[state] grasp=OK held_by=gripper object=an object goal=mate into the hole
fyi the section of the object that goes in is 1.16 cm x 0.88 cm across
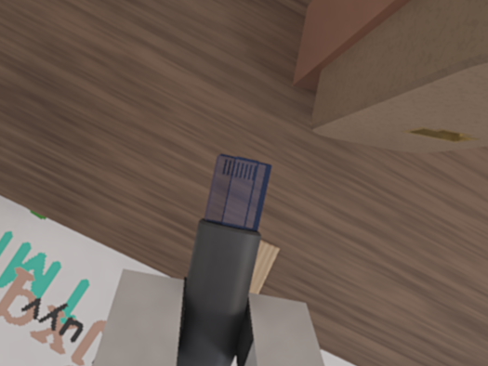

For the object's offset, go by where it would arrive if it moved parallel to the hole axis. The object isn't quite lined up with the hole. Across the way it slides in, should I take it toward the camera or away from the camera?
away
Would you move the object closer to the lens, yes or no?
No
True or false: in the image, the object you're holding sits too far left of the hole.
True
